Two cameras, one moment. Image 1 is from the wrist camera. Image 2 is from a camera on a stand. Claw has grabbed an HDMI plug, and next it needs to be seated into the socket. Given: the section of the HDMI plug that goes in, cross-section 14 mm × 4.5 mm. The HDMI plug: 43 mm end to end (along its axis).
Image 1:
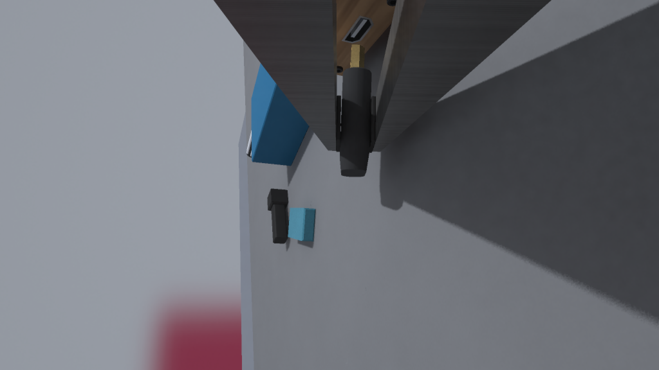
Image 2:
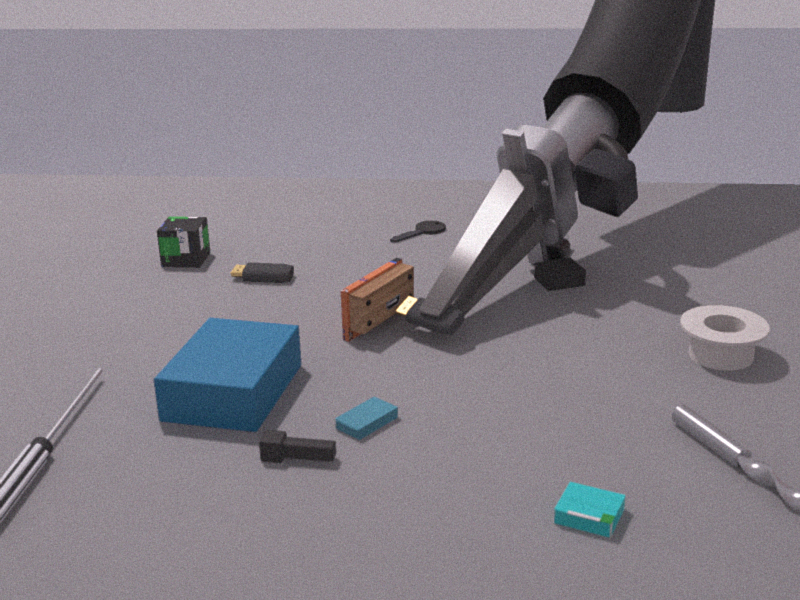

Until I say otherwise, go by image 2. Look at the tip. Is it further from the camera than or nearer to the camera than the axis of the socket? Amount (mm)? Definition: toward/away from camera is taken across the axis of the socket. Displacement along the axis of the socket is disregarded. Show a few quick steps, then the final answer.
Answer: Image 2: tip at [403, 306], socket at [393, 302]
Image 1: tip at [357, 53], socket at [358, 30]
Let g be the gap along the axis, d the offset away from image 2's camera, and s the offset downward in image 2
s ≈ 0.4 mm
In image 2 it looks 6.7 mm out along the axis: 0.86 g + 0.51 d = 6.7
In image 1 it looks 7.5 mm out along the axis: 0.84 g - 0.32 d + 0.44 s = 7.5
Solving: g = 8.4 mm, d = -1.0 mm
Answer: 1.0 mm nearer
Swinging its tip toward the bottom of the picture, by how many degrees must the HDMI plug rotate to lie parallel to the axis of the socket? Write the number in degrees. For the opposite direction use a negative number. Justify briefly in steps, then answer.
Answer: Tip at [403, 306]
30 mm back along its center line: [440, 318]
If it were straight, that would be at [443, 316]
The difference has a component of 2.3 px toward the bottom of the picture
At about 1.6 px/mm, that's 2.3 / 1.6 = 1.4 mm
Its tail end leans asin(1.4 / 30) = 3° that way, so its tip points toward the top of the picture
Answer: 3
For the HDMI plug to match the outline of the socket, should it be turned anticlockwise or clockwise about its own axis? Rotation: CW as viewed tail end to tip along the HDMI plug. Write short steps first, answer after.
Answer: Across its tip, its midline runs from [396, 313] to [409, 298]
Matched to the socket, that would run from [396, 309] to [409, 302]
So it's rolled about 21° anticlockwise
Answer: clockwise
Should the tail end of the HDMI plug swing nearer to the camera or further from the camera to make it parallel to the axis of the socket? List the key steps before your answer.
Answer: Tip at [403, 306]
30 mm back along its center line: [440, 318]
If it were straight, that would be at [443, 316]
The difference has a component of 1.8 px nearer to the camera
At about 0.76 px/mm, that's 1.8 / 0.76 = 2.4 mm
Its tail end leans asin(2.4 / 30) = 5° that way, so its tip points further from the camera
Answer: further
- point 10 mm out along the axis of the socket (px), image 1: [358, 56]
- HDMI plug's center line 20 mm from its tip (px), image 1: [355, 108]
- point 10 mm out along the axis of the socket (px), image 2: [406, 306]
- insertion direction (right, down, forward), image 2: [-0.83, -0.22, 0.51]
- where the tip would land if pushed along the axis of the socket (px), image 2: [392, 303]
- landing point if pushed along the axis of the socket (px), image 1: [357, 32]
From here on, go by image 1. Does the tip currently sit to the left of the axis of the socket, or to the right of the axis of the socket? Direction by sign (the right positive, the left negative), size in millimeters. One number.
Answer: -0.5
